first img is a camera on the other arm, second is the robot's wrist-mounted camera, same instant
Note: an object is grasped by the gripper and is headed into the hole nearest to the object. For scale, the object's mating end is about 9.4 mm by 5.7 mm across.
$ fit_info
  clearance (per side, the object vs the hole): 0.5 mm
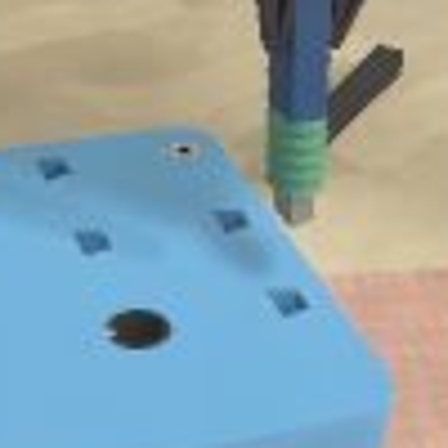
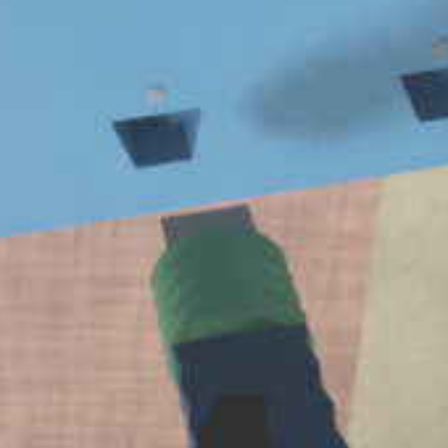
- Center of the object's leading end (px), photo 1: (293, 216)
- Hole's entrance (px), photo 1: (288, 301)
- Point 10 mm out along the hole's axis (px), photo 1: (292, 262)
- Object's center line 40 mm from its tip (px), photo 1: (299, 32)
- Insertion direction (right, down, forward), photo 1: [-0.06, 0.79, 0.61]
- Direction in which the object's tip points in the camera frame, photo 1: [0.00, 0.79, 0.61]
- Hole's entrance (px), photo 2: (160, 139)
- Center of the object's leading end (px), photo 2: (207, 232)
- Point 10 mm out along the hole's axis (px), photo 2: (169, 185)
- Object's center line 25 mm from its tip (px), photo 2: (244, 370)
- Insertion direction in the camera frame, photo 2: [-0.05, -0.42, 0.90]
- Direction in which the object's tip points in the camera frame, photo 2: [-0.06, -0.37, 0.93]
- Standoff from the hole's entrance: 19.3 mm
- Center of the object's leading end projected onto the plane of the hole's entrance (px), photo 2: (186, 140)
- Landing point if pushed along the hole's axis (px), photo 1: (286, 292)

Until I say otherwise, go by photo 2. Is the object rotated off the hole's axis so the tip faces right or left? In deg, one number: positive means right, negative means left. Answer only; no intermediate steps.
-1.4

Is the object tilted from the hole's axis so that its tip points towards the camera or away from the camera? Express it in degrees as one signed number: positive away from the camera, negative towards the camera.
2.9

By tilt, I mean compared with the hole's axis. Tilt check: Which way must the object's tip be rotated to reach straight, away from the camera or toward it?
The tip must be rotated 2.9° toward the camera.

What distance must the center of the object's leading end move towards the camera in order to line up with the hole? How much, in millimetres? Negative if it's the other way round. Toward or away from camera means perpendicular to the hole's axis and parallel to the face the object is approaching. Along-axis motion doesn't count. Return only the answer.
0.9

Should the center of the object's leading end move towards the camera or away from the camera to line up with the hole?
Towards

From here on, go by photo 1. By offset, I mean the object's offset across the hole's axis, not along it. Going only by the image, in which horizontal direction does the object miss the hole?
Leftward

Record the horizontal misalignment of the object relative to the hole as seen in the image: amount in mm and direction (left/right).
0.7 mm left
